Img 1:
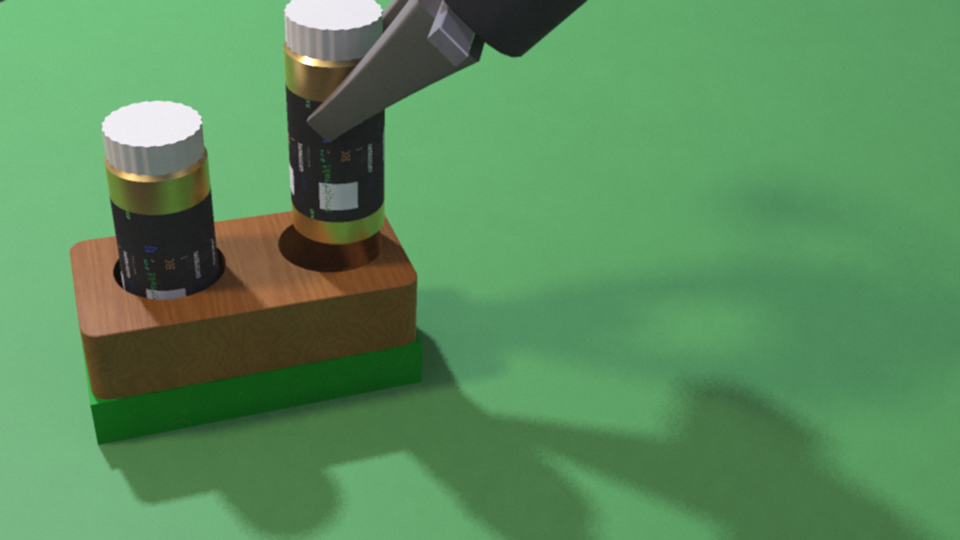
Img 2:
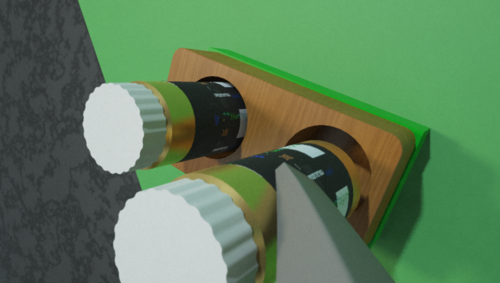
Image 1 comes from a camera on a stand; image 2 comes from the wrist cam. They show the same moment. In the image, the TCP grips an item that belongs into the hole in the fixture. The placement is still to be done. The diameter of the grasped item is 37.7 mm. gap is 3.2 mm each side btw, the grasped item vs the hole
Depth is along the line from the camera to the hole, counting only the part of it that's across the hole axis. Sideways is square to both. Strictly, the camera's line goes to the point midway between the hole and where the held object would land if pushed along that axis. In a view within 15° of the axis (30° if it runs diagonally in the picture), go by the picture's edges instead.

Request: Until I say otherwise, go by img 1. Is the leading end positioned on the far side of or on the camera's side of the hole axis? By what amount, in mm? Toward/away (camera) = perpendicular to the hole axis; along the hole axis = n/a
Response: camera's side, 0.4 mm
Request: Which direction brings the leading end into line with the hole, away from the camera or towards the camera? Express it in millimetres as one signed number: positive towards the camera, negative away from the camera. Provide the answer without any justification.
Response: -0.4
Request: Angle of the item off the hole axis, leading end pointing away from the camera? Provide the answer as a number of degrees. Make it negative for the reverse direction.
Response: 0
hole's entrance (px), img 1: [331, 242]
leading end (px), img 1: [338, 222]
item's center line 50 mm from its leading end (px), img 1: [336, 114]
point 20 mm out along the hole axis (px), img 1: [330, 201]
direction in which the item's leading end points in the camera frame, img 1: [-0.05, 0.82, 0.58]
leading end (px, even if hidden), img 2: [318, 183]
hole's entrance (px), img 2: [322, 173]
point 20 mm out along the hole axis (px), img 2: [304, 182]
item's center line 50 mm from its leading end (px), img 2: [259, 214]
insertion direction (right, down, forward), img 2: [0.53, -0.12, 0.84]
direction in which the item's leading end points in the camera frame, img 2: [0.53, -0.11, 0.84]
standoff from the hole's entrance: 10.1 mm
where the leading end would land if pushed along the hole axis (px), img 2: [327, 178]
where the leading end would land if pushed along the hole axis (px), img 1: [339, 242]
